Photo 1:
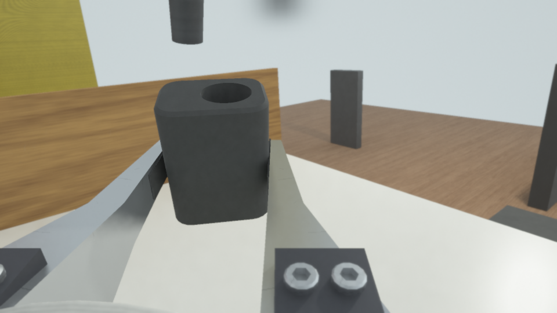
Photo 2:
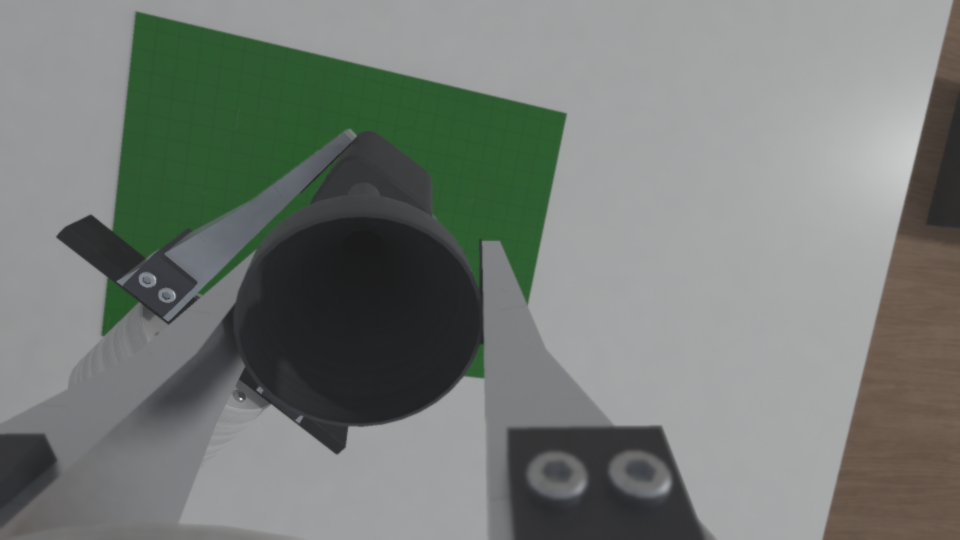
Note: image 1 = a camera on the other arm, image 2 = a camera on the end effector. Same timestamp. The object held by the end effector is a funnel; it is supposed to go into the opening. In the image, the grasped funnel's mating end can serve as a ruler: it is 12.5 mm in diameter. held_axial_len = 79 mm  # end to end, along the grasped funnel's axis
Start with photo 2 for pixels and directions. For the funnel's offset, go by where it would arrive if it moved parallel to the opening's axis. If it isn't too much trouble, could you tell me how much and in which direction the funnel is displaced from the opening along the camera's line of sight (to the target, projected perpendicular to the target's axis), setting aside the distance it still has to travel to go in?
11.2 mm toward the camera
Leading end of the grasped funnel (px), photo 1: [187, 40]
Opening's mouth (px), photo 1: [226, 92]
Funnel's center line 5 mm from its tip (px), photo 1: [187, 24]
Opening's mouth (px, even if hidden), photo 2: [383, 223]
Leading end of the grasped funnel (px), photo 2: [363, 198]
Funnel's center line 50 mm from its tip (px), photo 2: [363, 264]
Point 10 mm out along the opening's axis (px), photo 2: [380, 232]
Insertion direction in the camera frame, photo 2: [-0.07, -0.40, 0.91]
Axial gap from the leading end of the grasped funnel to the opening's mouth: 15.5 mm
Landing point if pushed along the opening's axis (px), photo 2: [368, 185]
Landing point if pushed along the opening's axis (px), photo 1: [193, 85]
